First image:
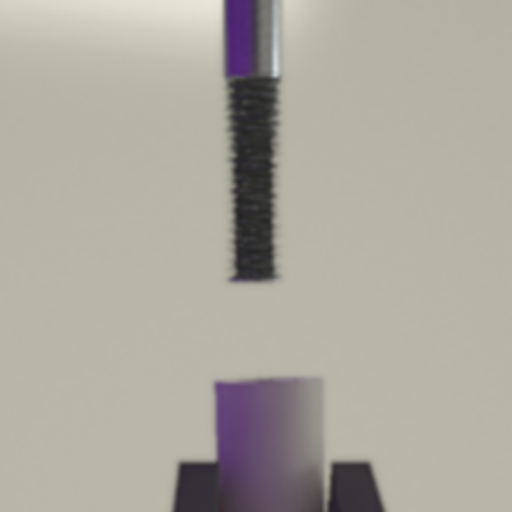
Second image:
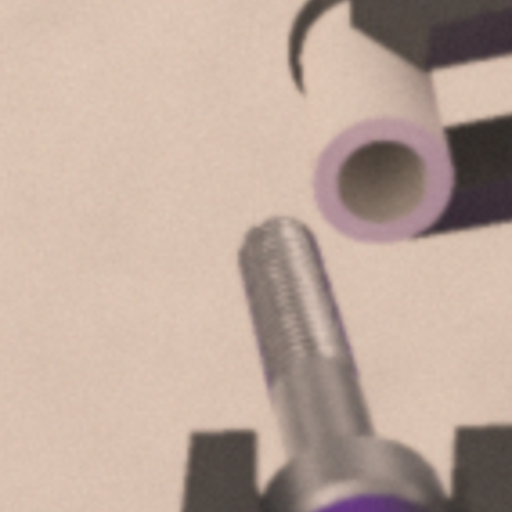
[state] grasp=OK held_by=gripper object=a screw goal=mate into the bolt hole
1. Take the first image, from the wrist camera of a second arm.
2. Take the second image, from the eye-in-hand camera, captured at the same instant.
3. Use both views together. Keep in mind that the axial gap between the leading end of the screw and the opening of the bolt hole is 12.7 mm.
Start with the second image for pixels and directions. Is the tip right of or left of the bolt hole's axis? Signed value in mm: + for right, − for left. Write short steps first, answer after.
Tip at (277, 251), bolt hole at (382, 182)
Gap along the axis ≈ 12.7 mm
Pushed straight in, it lands at (274, 190)
Its miss has a component of 108.8 px left
Scale that way ≈ 9.87 px/mm
Offset = 108.8 / 9.87 = 11.0 mm
Answer: -11.0

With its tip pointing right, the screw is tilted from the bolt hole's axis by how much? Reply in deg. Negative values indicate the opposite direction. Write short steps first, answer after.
Tip at (277, 251)
30 mm back along its center line: (324, 422)
If it were straight, that would be at (286, 424)
The difference has a component of 38.0 px right
At about 11.97 px/mm, that's 38.0 / 11.97 = 3.2 mm
Its back end leans asin(3.2 / 30) = 6° that way, so its tip points left
Answer: -6
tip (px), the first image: (254, 282)
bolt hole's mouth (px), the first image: (269, 379)
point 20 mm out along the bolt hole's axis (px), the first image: (266, 217)
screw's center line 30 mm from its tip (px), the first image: (252, 42)
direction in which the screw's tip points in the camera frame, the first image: [0.02, 0.96, 0.28]
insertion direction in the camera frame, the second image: [0.02, -0.61, 0.79]
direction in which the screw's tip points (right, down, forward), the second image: [-0.09, -0.60, 0.79]
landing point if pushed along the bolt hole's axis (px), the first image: (255, 376)
